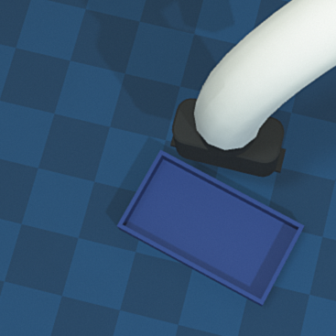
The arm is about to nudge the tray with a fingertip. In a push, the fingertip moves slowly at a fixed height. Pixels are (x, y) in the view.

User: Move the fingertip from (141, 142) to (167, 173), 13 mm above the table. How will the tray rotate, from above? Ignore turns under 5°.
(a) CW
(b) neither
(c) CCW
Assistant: b
